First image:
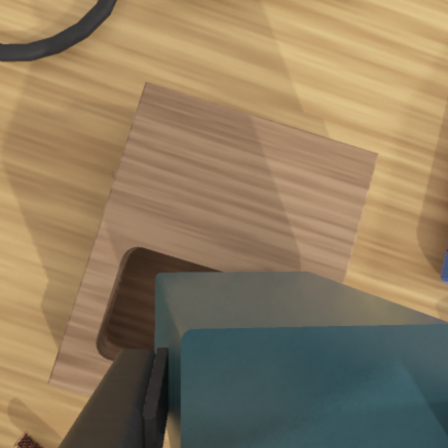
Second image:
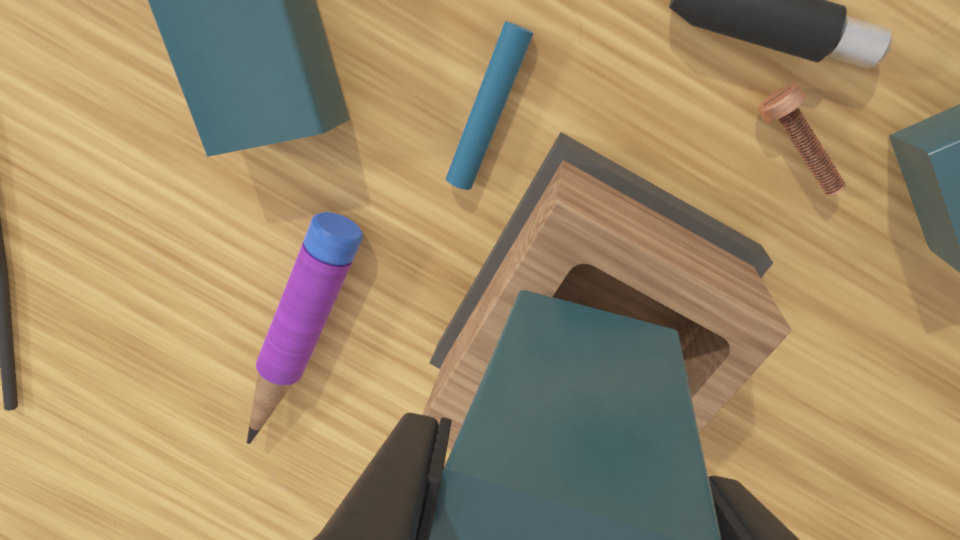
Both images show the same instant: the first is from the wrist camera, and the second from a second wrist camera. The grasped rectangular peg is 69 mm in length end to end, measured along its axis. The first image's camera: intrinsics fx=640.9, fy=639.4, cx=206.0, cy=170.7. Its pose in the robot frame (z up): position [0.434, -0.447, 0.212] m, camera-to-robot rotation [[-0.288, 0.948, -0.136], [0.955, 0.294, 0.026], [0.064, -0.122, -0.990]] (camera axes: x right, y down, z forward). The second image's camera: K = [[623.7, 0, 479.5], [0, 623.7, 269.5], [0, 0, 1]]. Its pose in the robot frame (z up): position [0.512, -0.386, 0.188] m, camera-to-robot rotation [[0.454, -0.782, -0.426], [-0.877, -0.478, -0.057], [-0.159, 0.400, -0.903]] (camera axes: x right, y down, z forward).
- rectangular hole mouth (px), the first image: (194, 323)
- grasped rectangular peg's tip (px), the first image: (235, 319)
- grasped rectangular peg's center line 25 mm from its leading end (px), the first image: (257, 342)
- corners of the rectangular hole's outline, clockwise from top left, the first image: (126, 242), (295, 293), (264, 406), (91, 354)
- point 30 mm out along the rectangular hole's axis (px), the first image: (201, 340)
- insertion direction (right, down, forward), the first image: [-0.06, 0.12, 0.99]
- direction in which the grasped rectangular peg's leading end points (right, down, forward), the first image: [-0.13, 0.05, 0.99]
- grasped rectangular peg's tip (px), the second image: (586, 351)
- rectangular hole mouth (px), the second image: (625, 345)
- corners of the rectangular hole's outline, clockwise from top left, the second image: (578, 257), (737, 345), (668, 425), (520, 345)
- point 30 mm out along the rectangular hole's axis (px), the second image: (633, 420)
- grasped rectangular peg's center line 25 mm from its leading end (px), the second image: (579, 406)
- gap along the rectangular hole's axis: 5.1 mm
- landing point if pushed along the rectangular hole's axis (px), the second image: (586, 340)
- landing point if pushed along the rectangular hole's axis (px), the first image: (233, 317)

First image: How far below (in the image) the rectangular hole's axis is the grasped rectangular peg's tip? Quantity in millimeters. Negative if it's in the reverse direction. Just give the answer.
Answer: -1.4

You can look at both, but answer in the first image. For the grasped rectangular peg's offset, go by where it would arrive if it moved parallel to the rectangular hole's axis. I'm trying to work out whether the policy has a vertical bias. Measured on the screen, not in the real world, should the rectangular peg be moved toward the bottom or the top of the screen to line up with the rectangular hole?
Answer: Bottom

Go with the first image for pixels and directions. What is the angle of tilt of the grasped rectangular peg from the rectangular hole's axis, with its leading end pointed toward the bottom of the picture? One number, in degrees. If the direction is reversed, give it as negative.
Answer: -4

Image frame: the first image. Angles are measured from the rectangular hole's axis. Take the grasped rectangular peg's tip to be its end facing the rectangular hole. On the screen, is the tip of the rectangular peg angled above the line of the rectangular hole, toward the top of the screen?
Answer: Yes

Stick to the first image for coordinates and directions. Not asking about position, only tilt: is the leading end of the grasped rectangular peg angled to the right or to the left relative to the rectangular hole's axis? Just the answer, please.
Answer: left

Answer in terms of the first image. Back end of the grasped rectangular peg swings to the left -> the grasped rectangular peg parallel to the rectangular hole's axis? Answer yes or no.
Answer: yes

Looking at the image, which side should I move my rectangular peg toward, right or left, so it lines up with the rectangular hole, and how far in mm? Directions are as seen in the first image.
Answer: Left, 9.5 mm

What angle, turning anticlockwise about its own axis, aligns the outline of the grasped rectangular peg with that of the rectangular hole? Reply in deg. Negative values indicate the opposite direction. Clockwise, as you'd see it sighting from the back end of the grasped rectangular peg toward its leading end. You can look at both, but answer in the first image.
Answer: -17

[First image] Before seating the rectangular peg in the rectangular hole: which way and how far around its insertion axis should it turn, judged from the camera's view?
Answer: clockwise 17°
